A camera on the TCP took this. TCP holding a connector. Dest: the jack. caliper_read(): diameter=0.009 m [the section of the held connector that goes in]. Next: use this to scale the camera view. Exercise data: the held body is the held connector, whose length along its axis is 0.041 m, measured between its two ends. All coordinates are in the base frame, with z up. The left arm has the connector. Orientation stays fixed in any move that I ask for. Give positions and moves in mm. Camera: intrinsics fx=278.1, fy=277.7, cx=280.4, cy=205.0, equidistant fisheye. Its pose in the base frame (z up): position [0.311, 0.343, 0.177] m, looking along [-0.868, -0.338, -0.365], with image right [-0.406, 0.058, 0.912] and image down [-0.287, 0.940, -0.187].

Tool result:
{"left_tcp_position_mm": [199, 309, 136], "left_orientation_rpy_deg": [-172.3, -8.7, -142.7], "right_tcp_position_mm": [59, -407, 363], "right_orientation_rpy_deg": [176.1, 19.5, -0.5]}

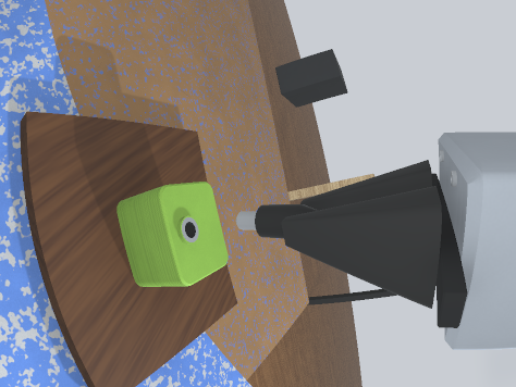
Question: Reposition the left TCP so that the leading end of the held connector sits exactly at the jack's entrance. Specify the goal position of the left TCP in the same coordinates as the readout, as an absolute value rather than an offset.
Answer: [199, 309, 103]
